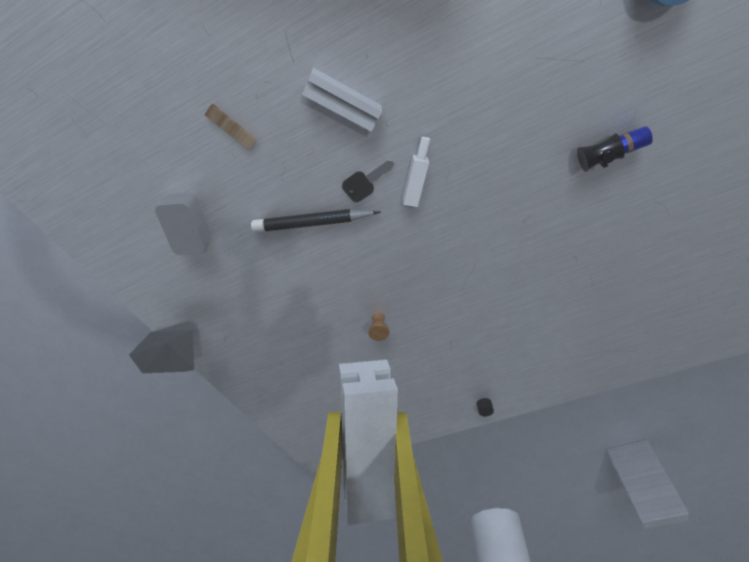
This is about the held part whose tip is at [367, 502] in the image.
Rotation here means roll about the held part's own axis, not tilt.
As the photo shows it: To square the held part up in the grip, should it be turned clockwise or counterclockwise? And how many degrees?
9.0° clockwise
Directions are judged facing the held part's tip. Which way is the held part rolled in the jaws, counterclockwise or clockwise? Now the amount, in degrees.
9.0° clockwise
